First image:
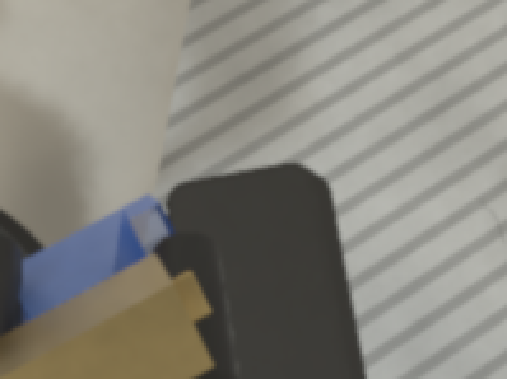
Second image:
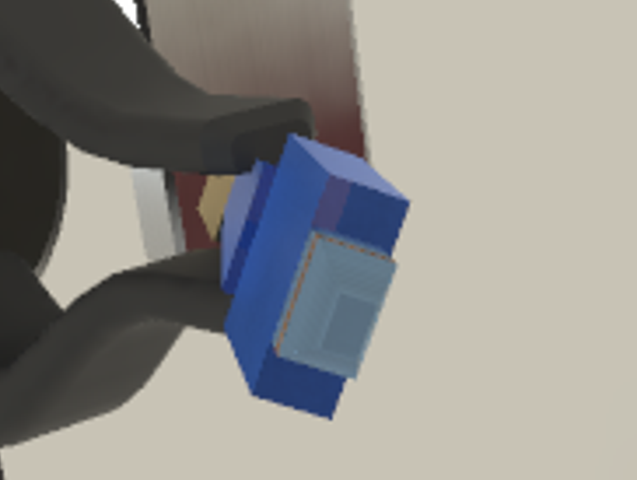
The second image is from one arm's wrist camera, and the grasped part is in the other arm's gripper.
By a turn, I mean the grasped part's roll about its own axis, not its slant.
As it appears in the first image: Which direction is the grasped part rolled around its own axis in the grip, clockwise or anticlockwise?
anticlockwise
